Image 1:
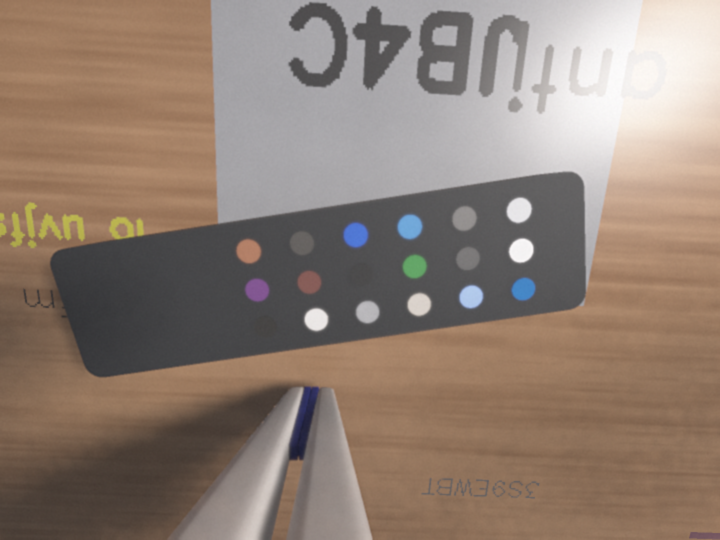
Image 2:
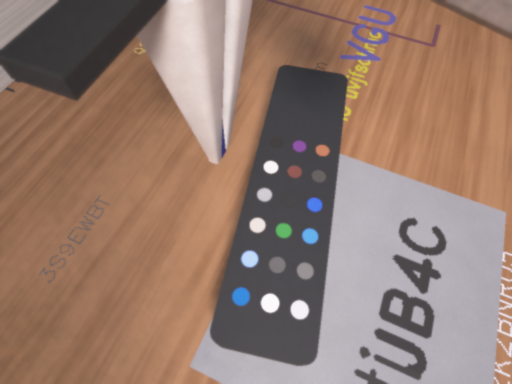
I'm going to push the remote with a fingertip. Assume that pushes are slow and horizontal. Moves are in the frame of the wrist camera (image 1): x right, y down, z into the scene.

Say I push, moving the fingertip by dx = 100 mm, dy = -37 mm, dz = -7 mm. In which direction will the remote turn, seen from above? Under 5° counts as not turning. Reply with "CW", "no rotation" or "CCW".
no rotation

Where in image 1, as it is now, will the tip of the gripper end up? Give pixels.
[613, 286]
